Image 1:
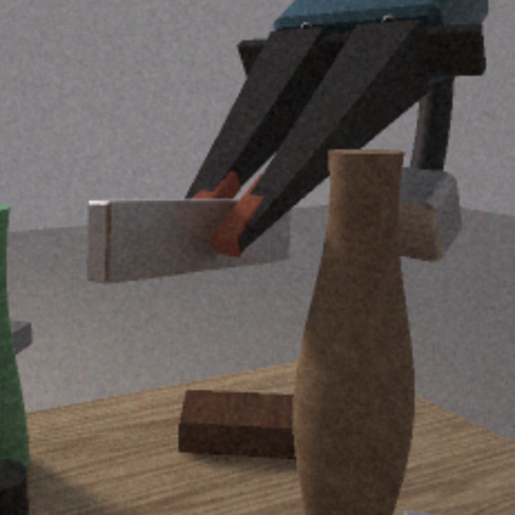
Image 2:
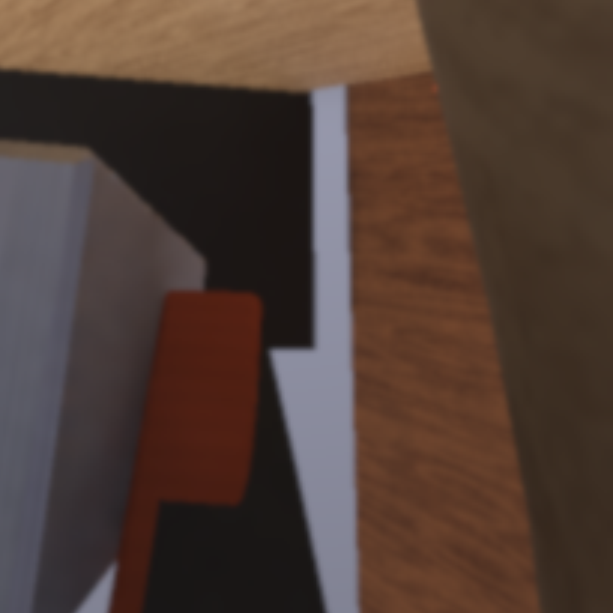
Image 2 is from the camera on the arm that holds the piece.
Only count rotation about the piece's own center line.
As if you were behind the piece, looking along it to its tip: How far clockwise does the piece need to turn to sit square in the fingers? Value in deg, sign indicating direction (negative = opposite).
-2
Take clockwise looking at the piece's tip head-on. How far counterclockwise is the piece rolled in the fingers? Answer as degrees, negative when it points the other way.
2
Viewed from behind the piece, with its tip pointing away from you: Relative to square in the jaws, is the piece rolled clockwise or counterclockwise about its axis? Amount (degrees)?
2° clockwise
